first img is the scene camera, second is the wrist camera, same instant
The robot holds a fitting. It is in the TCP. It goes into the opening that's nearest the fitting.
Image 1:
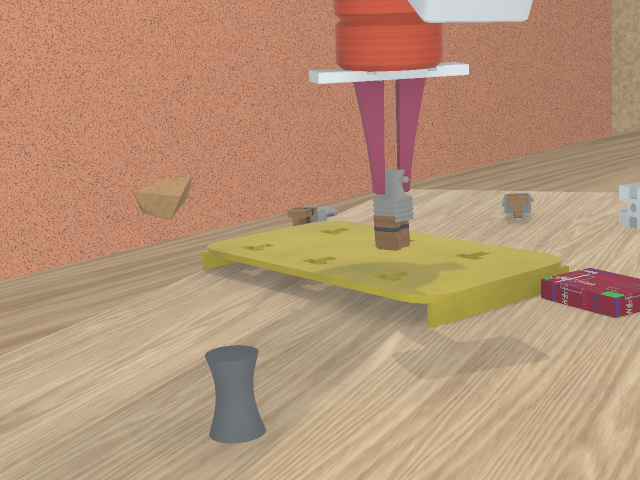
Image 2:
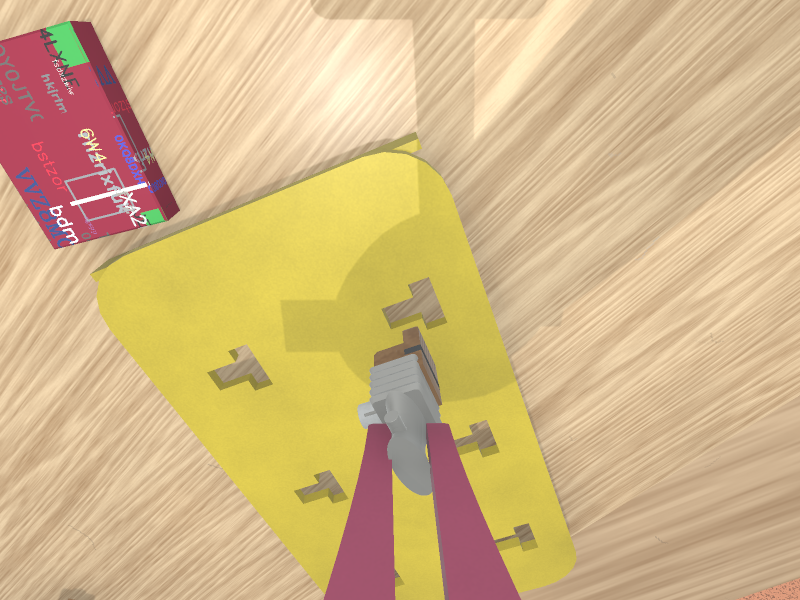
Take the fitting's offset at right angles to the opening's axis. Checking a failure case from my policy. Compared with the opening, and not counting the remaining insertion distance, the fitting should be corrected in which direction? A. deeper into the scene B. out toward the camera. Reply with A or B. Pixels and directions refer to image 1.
B
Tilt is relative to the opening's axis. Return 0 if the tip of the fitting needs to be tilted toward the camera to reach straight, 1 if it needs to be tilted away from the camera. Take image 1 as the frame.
1
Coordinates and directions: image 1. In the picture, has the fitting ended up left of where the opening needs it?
No
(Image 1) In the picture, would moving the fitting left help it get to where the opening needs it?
Yes
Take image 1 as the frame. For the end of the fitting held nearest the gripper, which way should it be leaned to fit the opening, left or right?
right
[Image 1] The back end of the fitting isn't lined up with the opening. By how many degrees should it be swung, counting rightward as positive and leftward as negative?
+2°
